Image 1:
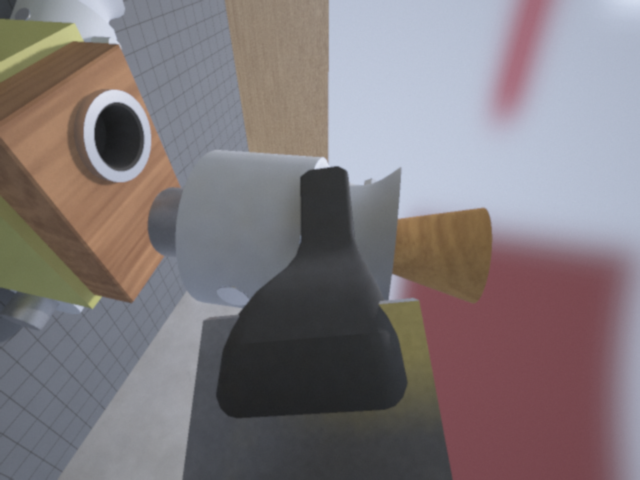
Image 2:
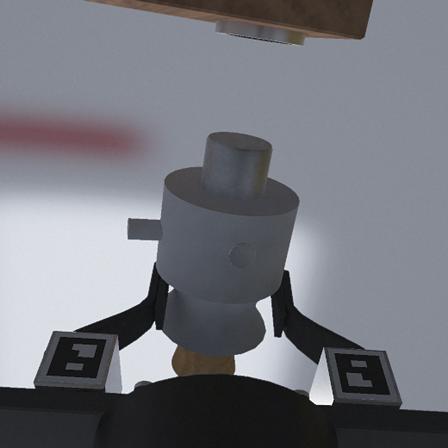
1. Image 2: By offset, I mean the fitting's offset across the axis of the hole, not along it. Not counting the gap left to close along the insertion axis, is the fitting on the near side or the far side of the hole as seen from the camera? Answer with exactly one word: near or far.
near
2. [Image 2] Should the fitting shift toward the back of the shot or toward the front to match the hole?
Toward the back
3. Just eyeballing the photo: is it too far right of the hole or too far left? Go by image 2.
It's too far left.
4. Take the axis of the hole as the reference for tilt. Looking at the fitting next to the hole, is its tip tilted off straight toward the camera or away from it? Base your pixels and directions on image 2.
Its tip is tilted off toward the camera.
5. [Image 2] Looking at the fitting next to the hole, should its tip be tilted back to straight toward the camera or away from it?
Its tip should be tilted back away from the camera.
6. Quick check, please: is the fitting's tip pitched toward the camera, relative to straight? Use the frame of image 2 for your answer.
Yes
